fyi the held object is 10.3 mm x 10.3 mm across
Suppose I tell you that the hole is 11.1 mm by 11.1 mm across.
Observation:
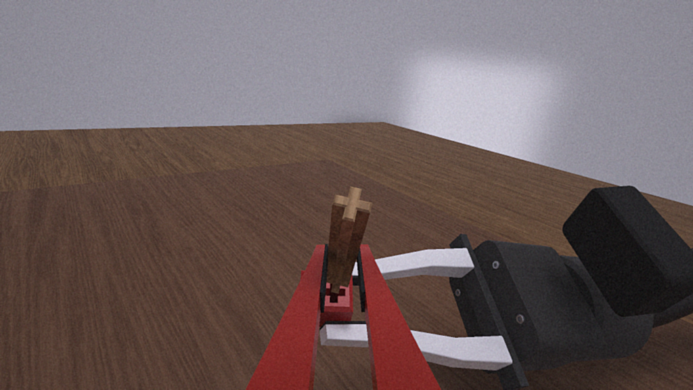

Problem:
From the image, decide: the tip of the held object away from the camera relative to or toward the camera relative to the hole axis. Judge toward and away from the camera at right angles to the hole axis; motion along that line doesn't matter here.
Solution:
Toward
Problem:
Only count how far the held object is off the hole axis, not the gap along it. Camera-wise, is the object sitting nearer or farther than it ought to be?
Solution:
nearer
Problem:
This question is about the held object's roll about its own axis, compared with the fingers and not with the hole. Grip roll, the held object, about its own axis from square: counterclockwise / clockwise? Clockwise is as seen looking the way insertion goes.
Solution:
Clockwise
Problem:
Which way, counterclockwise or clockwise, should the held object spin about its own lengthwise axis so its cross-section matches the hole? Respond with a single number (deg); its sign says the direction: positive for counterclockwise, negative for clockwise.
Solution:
12
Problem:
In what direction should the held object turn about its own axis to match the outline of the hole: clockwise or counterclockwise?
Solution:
Counterclockwise
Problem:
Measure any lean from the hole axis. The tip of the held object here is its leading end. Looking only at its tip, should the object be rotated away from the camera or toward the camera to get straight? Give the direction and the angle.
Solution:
Toward the camera, 12°
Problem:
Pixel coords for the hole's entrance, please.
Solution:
(333, 292)
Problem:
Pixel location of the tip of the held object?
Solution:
(337, 281)
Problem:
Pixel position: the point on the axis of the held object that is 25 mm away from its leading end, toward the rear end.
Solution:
(341, 262)
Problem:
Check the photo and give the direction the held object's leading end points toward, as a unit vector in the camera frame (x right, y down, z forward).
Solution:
[-0.08, 0.50, 0.87]
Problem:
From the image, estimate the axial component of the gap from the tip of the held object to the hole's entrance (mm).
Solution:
18.3
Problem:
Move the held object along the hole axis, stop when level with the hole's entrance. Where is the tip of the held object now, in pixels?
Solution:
(334, 300)
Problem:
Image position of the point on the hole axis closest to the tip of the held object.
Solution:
(336, 273)
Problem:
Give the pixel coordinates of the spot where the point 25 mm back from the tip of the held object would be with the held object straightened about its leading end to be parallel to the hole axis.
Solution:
(342, 250)
